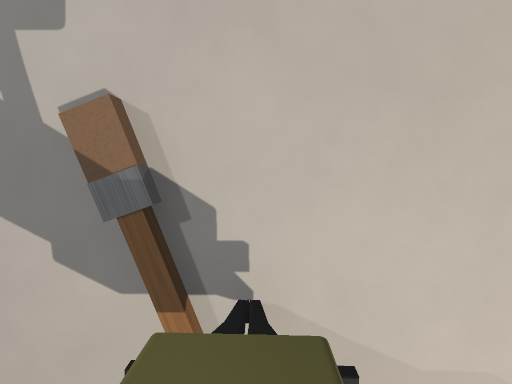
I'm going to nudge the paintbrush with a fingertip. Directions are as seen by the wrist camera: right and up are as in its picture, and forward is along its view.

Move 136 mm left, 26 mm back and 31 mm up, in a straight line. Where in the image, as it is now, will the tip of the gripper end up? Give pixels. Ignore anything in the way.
(7, 271)

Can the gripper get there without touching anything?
Yes

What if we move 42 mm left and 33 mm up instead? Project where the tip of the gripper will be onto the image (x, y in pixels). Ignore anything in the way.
(187, 255)

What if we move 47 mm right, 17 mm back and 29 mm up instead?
(326, 269)
